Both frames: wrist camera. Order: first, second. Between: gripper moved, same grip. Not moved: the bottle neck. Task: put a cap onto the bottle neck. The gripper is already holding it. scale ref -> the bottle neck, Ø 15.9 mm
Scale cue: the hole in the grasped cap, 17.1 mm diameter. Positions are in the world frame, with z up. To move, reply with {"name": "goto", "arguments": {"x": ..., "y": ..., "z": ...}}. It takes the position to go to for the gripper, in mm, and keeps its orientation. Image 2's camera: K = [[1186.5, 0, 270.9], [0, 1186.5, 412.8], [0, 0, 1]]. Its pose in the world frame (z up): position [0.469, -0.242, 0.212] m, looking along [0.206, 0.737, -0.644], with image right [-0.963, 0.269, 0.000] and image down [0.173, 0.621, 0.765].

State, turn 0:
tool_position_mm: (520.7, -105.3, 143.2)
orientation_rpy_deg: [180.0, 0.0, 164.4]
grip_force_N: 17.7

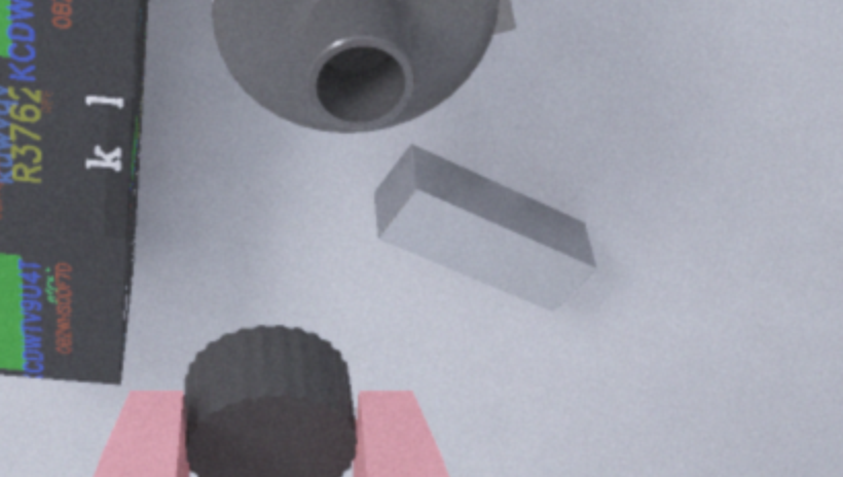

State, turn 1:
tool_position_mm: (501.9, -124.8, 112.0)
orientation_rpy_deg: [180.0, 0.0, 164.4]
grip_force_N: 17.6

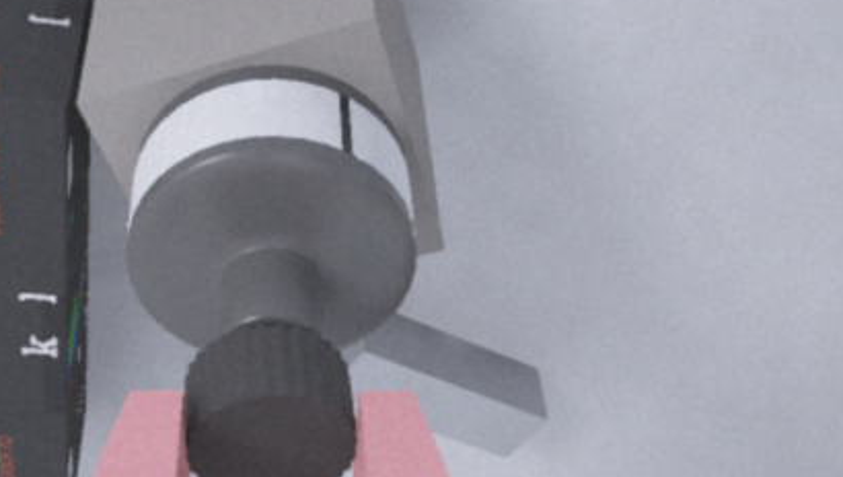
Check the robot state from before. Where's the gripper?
(501.9, -124.8, 112.0)

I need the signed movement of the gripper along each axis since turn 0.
(-18.8, -19.5, -31.2)
